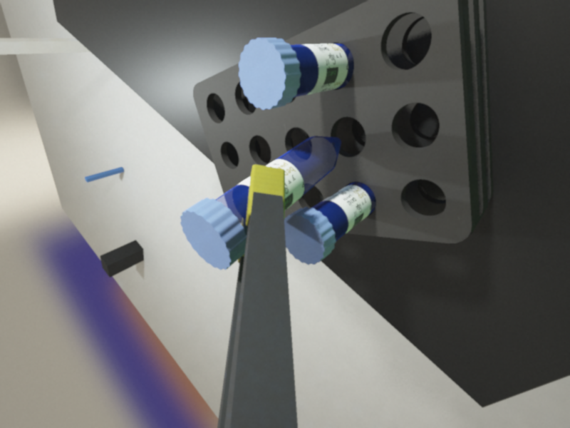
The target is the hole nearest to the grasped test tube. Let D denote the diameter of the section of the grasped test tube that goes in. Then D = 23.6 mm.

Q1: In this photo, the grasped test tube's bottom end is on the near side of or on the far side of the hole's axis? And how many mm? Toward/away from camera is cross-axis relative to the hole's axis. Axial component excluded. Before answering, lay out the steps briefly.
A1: Leading end at [337, 141], hole at [347, 137]
Gap along the axis ≈ 1.7 mm
Pushed straight in, it lands at [338, 141]
Its miss has a component of 9.8 px to the far side
Scale that way ≈ 1.37 px/mm
Offset = 9.8 / 1.37 = 7.2 mm
So: Far side, 7.2 mm
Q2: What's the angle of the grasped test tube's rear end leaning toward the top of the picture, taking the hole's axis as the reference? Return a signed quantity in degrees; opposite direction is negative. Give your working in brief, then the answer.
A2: Leading end at [337, 141]
50 mm back along its center line: [290, 176]
If it were straight, that would be at [285, 163]
The difference has a component of 14.3 px toward the bottom of the picture
At about 1.91 px/mm, that's 14.3 / 1.91 = 7.5 mm
Its rear end leans asin(7.5 / 50) = 9° that way, so its leading end points toward the top of the picture
So: -9
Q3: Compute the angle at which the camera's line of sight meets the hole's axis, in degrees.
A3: 33°
